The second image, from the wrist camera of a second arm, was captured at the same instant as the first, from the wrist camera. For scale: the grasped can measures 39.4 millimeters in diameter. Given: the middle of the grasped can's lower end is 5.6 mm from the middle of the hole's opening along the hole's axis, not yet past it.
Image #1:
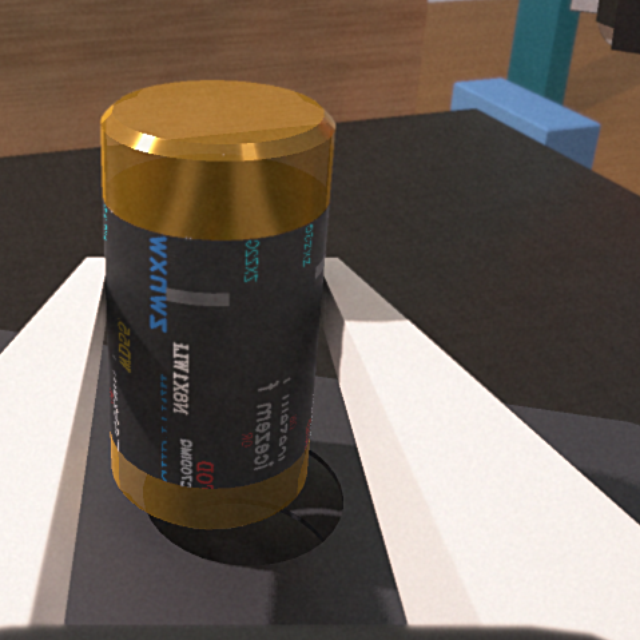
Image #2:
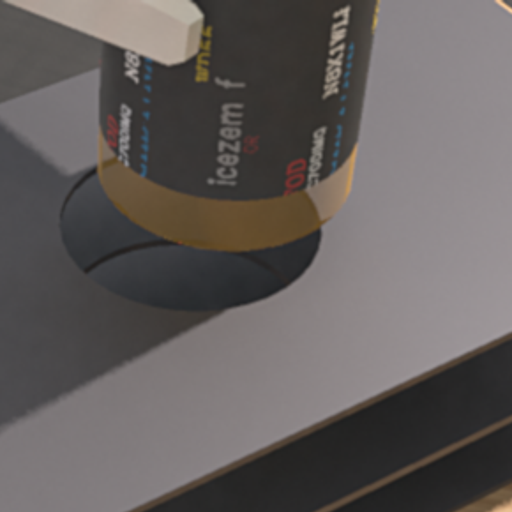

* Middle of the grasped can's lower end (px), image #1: (208, 468)
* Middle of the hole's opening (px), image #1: (242, 490)
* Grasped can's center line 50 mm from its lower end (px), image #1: (214, 245)
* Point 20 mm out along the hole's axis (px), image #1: (245, 411)
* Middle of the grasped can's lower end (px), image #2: (223, 176)
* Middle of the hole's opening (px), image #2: (190, 223)
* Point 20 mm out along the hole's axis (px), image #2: (197, 118)
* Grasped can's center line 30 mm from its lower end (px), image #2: (238, 11)
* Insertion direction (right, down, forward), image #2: [-0.01, 0.68, 0.73]
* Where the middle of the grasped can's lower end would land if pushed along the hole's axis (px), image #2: (221, 204)
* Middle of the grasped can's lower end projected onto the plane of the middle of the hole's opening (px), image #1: (208, 489)

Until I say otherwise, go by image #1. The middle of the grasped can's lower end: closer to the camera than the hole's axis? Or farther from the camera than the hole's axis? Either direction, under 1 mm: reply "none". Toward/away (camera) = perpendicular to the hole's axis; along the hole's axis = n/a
none

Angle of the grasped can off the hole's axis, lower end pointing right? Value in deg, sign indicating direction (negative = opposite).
0

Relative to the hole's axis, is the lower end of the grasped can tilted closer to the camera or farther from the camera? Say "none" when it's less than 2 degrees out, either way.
none

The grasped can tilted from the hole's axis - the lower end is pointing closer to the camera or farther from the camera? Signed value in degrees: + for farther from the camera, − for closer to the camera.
-1
